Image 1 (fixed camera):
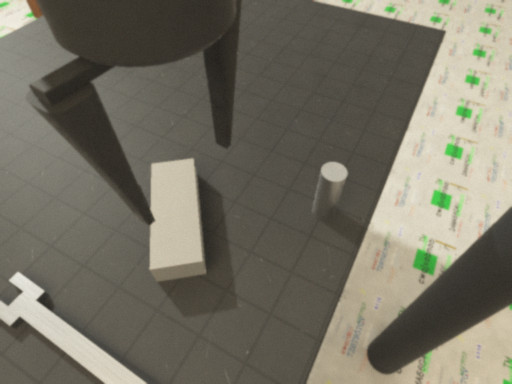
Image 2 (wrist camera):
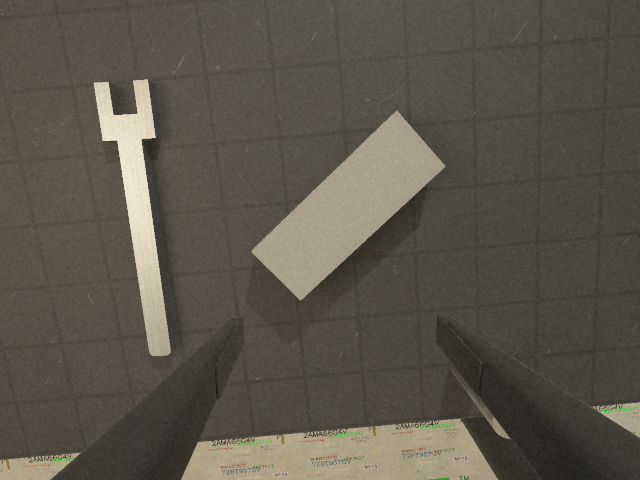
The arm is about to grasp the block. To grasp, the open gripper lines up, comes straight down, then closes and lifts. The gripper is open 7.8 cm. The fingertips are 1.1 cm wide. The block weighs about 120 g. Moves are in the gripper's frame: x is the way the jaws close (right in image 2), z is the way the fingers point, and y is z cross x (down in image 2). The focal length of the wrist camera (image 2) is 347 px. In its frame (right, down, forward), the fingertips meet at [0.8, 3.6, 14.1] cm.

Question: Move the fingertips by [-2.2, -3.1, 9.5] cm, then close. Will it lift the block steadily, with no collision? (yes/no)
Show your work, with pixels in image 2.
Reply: Open fingertips: [238, 224] and [356, 224]
Their height above the table: 1.0 cm
Way in: a finger hits the block at [360, 218].
Answer: no

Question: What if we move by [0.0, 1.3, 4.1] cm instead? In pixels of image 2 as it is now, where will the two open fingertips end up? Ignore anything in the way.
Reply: [261, 321] and [408, 319]

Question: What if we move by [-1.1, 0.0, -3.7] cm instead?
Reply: [179, 383] and [441, 380]

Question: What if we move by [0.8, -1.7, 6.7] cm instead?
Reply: [279, 254] and [411, 254]

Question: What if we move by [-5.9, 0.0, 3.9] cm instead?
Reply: [143, 298] and [295, 297]
